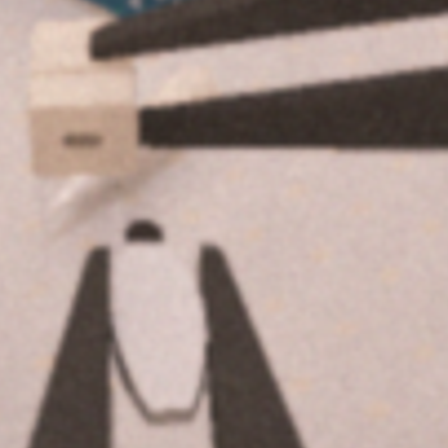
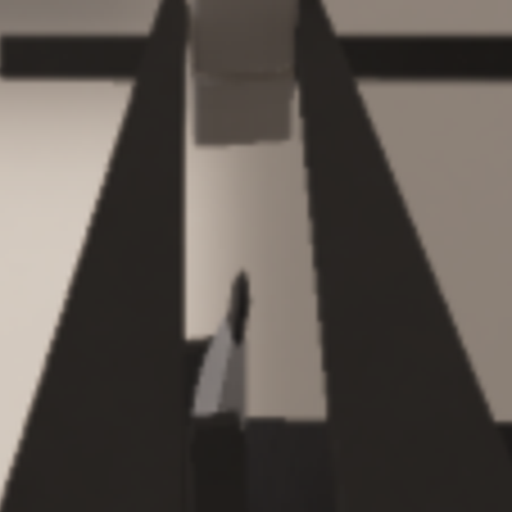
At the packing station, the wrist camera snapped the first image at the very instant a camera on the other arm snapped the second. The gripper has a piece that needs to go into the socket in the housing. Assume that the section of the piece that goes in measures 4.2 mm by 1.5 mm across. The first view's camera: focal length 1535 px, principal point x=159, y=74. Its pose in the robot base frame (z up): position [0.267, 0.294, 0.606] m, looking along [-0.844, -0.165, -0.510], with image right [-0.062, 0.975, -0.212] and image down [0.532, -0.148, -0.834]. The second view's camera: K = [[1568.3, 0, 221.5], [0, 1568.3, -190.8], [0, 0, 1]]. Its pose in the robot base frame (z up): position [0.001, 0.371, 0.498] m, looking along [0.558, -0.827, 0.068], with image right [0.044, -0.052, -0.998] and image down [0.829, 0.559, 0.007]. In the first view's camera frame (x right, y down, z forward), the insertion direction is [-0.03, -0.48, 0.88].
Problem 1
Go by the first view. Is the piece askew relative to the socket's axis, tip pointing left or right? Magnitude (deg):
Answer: Left, 2°
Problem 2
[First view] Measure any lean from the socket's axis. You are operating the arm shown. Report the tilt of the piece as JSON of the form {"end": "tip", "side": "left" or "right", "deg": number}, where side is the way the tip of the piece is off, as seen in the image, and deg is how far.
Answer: {"end": "tip", "side": "left", "deg": 2}
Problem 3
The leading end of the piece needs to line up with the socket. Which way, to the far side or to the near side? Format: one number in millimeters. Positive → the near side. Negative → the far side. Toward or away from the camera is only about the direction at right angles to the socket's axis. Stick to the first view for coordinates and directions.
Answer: 0.0
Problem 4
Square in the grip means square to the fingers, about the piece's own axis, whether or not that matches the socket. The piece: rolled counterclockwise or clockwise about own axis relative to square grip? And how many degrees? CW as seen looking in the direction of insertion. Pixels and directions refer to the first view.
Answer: Can't tell exactly from this view: probably between 23° clockwise and 7° counterclockwise. I'd look again from closer, or from another side.
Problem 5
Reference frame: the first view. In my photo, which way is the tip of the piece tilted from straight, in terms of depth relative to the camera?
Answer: Away from the camera
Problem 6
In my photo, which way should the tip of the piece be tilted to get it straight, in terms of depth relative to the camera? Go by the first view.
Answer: Toward the camera
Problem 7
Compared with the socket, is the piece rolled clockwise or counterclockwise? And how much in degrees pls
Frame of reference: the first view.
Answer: Hard to tell from this view: probably between 13° clockwise and 17° counterclockwise. A closer look or another angle would help.
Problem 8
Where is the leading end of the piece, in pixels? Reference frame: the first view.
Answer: x=142, y=222
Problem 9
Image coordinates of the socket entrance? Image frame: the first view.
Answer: x=83, y=140
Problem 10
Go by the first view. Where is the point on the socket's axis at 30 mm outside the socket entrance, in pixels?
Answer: x=80, y=290
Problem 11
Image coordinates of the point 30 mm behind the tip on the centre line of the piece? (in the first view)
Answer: x=163, y=367
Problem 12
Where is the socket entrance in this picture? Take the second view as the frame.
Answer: x=234, y=104
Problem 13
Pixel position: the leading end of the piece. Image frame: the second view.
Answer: x=244, y=277
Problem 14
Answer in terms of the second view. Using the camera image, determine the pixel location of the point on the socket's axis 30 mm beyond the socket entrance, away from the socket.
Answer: x=232, y=316
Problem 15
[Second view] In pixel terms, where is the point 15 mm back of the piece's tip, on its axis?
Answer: x=225, y=384
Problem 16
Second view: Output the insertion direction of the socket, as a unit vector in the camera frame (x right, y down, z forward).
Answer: [0.01, -0.88, -0.47]
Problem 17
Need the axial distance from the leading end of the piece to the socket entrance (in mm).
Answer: 17.6 mm
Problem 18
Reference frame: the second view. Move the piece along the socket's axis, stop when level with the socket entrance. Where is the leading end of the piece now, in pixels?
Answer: x=246, y=146
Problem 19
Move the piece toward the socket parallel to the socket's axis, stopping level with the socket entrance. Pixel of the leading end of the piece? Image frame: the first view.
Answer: x=139, y=140
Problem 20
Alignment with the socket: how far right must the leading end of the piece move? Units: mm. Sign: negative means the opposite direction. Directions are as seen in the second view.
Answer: -1.3
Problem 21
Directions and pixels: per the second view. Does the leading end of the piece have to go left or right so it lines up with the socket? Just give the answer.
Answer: Left
